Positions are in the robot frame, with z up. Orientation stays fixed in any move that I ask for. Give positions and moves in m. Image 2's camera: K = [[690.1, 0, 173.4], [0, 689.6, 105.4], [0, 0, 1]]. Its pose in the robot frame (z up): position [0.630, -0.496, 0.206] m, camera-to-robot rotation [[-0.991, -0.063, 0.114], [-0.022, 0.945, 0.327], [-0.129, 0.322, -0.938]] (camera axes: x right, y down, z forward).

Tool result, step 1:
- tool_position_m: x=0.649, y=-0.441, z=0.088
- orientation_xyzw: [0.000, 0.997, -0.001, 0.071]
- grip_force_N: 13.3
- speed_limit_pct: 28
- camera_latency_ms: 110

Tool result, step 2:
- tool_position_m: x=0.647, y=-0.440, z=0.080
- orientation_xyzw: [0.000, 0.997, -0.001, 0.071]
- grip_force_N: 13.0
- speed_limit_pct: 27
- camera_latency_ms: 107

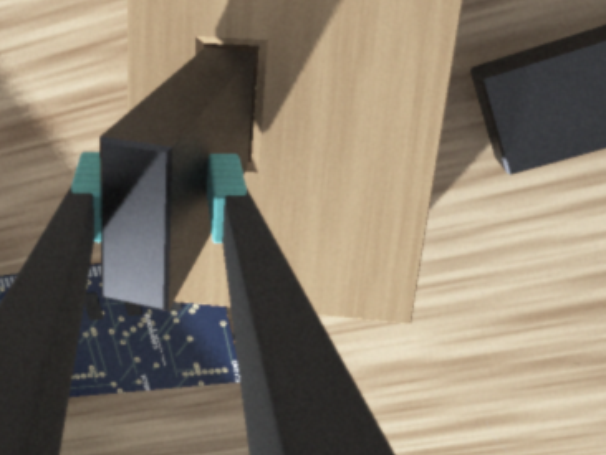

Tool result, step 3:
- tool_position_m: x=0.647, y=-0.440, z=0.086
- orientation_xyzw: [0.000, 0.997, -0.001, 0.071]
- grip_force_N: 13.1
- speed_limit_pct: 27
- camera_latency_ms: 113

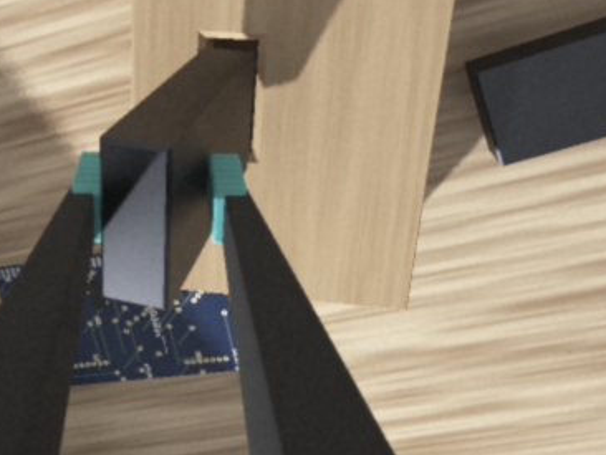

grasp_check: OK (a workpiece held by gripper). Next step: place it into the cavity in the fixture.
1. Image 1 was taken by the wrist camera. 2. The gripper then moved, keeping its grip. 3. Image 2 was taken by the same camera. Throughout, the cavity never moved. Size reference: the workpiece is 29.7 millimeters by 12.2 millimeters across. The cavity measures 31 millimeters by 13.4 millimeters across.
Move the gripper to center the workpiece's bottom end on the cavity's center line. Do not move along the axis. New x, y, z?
x=0.647, y=-0.439, z=0.086
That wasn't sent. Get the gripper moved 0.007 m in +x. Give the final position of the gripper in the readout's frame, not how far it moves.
x=0.654, y=-0.440, z=0.086
